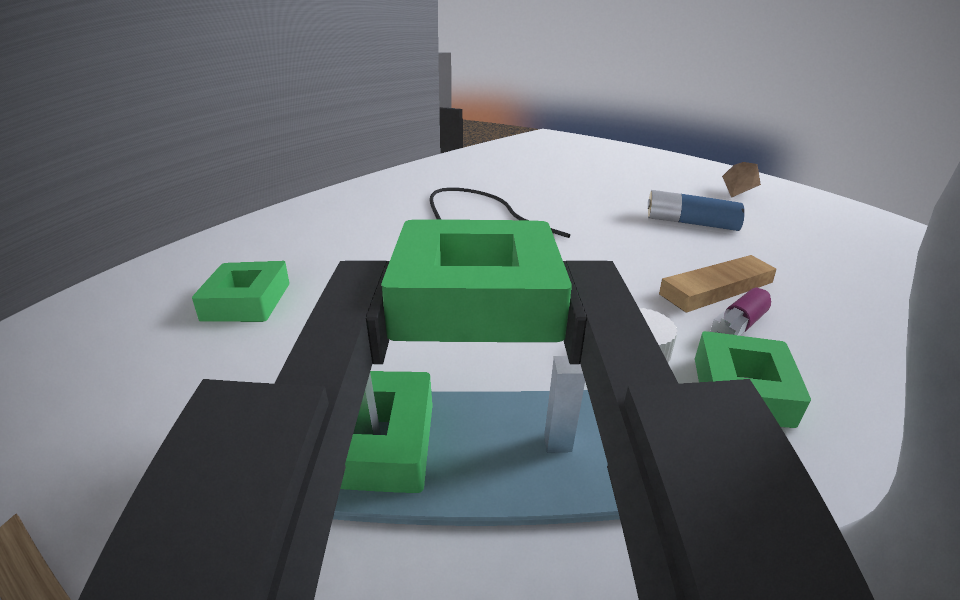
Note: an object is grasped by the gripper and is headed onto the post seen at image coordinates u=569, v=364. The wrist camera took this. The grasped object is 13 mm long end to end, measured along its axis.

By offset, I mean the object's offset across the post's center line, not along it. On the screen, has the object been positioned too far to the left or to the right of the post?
It has been positioned too far to the left.
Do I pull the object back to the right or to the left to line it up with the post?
right
